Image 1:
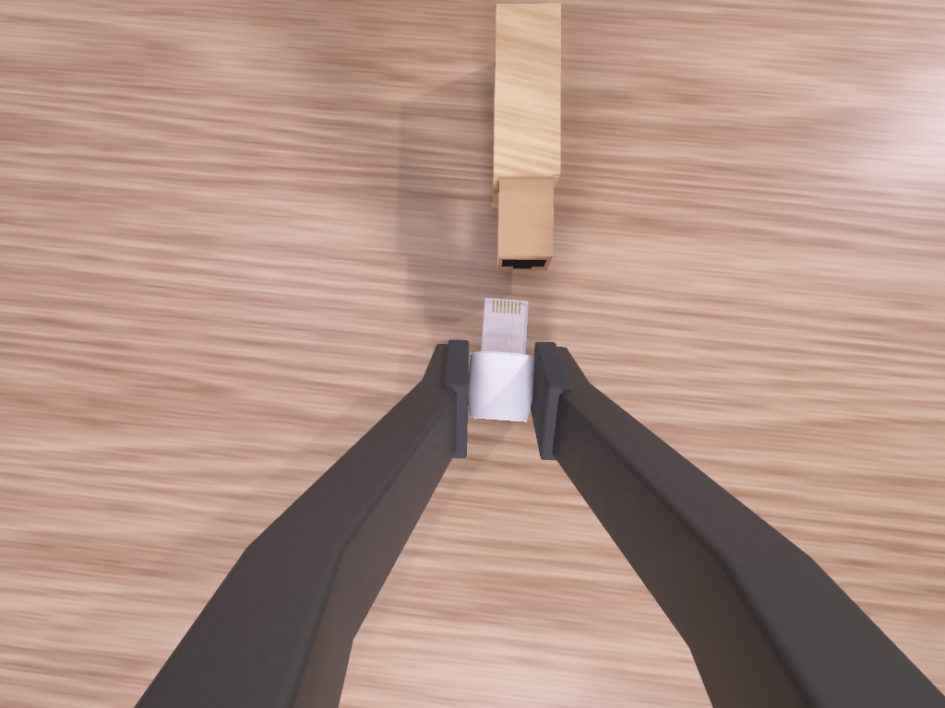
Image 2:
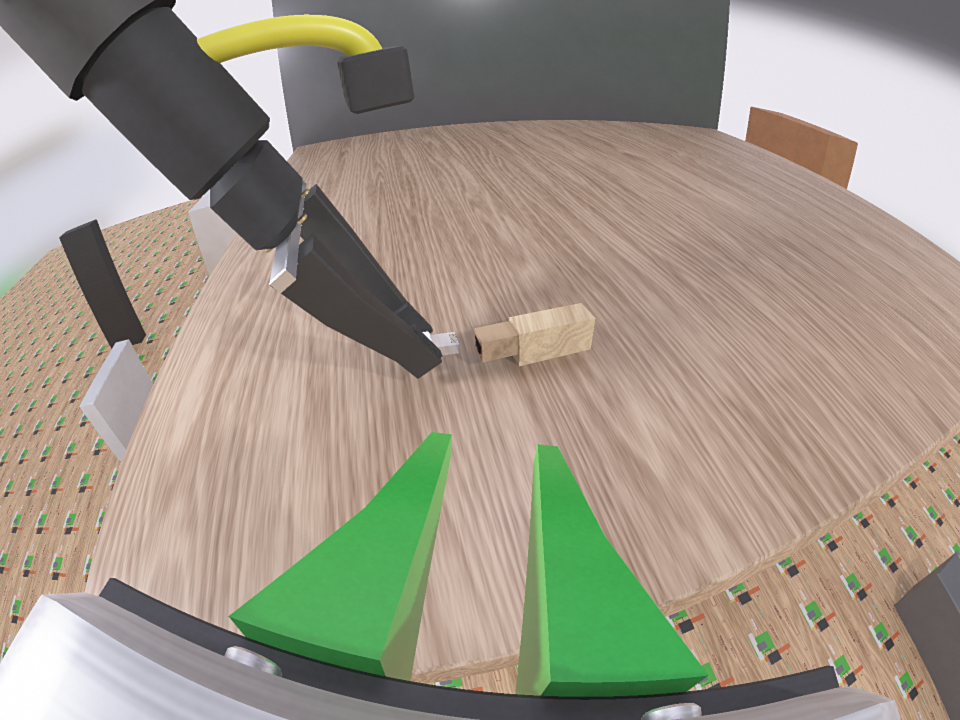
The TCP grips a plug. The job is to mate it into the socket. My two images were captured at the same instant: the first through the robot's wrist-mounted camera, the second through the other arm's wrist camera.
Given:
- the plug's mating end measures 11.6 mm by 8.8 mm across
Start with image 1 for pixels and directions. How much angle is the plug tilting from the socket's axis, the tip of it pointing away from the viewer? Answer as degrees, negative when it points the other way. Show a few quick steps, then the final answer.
If it were straight, the plug would be seen about 79° from end-on
It's seen about 76° from end-on
Its rear end leans 79 - 76 = 3° toward the viewer, so its tip points away from the viewer
So: +3
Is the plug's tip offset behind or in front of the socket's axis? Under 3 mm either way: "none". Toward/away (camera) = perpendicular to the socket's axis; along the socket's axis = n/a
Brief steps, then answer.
Image 1: tip at (506, 301), socket at (523, 263)
Image 2: tip at (456, 342), socket at (478, 345)
Let g be the gap along the axis, d the offset away from image 1's camera, and s the offset to the right in image 1
s ≈ -4.7 mm
In image 1 it looks 10.3 mm out along the axis: 0.96 g + 0.27 d = 10.3
In image 2 it looks -4.3 mm across the axis (down is positive): 0.81 d + 0.58 s = -4.3
Solving: g = 11.3 mm, d = -1.9 mm
So: none
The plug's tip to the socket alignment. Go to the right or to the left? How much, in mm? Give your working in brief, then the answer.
Tip at (506, 301), socket at (523, 263)
Gap along the axis ≈ 11.3 mm
Pushed straight in, it lands at (506, 261)
Its miss has a component of 17.1 px to the left
Scale that way ≈ 3.62 px/mm
Offset = 17.1 / 3.62 = 4.7 mm
So: 4.7 mm right
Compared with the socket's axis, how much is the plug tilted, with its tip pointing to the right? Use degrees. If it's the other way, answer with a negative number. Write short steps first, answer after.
Tip at (506, 301)
30 mm back along its center line: (498, 411)
If it were straight, that would be at (504, 411)
The difference has a component of 5.6 px to the left
At about 3.74 px/mm, that's 5.6 / 3.74 = 1.5 mm
Its rear end leans asin(1.5 / 30) = 3° that way, so its tip points to the right
So: +3
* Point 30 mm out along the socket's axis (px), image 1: (522, 370)
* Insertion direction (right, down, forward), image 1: [0.02, -1.00, 0.08]
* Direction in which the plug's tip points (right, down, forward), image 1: [0.07, -0.99, 0.13]
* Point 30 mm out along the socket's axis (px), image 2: (427, 356)
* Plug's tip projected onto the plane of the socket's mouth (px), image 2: (475, 338)
